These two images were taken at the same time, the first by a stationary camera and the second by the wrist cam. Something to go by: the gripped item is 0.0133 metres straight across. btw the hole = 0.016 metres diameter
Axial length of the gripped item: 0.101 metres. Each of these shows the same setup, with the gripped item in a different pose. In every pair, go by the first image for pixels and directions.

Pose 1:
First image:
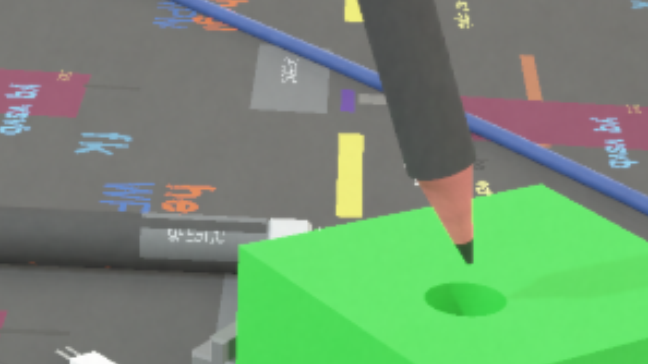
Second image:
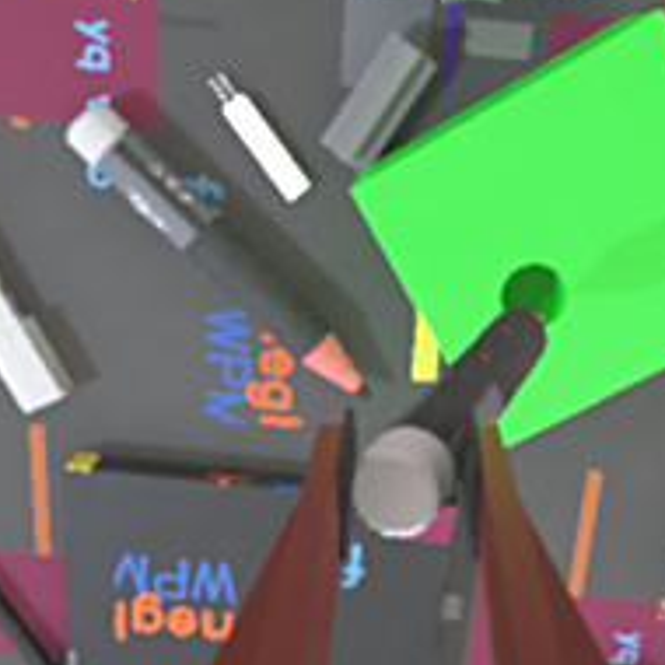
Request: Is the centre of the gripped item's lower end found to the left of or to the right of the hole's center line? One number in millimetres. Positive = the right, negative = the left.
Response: 0
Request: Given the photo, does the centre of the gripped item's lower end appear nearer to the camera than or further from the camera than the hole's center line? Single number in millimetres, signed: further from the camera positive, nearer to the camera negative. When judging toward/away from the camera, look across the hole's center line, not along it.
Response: -2
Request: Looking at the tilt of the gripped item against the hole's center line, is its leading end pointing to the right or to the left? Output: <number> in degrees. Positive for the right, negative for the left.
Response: 18
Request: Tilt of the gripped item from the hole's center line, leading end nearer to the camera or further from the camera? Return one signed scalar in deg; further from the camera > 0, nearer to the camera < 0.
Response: 4
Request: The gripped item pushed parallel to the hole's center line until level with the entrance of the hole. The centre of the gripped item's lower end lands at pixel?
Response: (466, 303)
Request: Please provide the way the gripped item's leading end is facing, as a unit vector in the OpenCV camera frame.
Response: [0.22, 0.84, 0.50]

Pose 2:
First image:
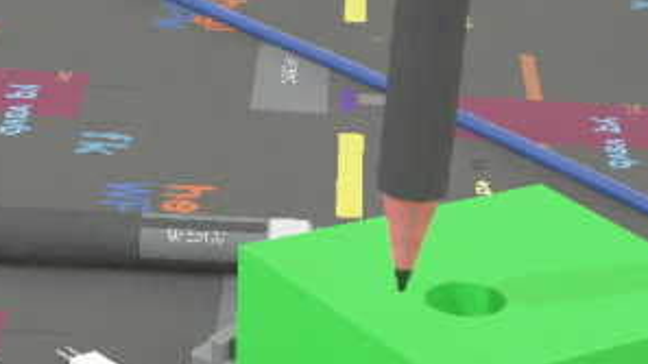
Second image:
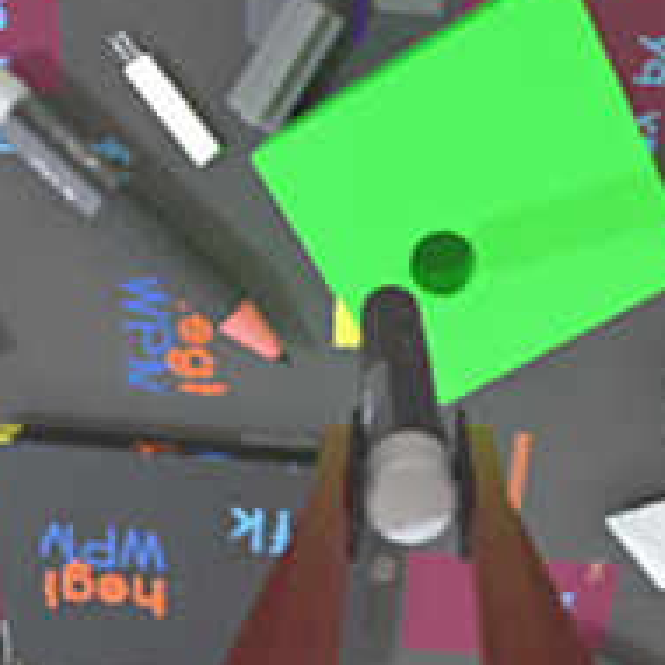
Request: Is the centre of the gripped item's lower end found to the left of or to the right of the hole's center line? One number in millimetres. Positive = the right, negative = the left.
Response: -12
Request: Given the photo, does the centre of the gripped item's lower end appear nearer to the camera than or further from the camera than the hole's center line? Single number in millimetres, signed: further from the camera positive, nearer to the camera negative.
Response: -5
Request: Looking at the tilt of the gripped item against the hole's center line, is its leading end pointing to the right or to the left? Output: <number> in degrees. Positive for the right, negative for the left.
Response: -3
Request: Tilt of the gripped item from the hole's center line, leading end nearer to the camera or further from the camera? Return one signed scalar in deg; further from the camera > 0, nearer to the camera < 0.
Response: 1
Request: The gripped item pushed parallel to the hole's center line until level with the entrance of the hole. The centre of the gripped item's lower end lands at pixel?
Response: (400, 306)
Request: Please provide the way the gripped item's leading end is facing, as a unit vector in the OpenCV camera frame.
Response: [-0.14, 0.88, 0.46]

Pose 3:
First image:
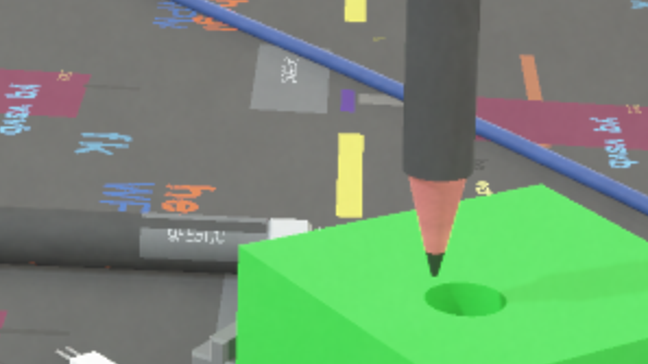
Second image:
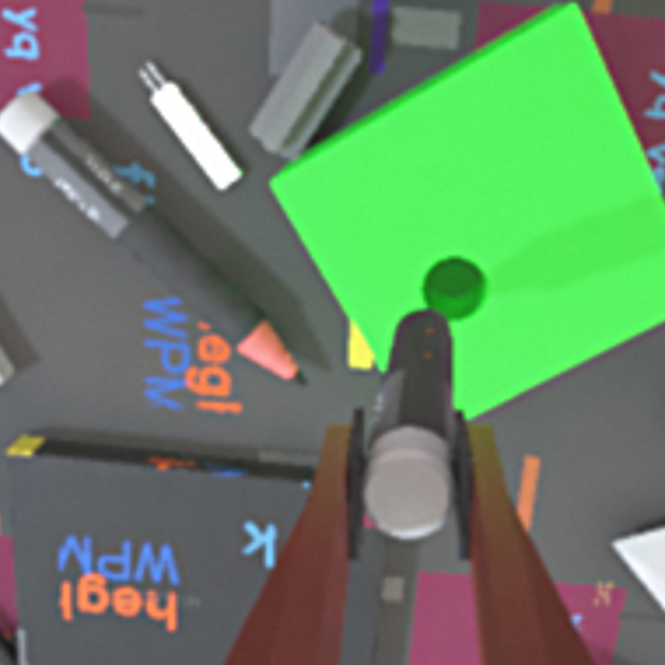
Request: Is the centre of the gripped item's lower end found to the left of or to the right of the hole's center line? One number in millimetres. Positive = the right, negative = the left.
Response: -6
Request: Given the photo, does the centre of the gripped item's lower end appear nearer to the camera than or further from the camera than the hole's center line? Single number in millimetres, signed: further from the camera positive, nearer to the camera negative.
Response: -5
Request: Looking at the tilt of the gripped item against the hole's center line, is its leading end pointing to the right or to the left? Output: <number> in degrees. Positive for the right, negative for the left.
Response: 2
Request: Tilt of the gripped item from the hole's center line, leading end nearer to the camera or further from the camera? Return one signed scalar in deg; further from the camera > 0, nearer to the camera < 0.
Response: -2
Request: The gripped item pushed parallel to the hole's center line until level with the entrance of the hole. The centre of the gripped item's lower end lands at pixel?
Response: (432, 307)
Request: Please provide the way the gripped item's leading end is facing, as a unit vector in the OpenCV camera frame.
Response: [-0.06, 0.90, 0.42]
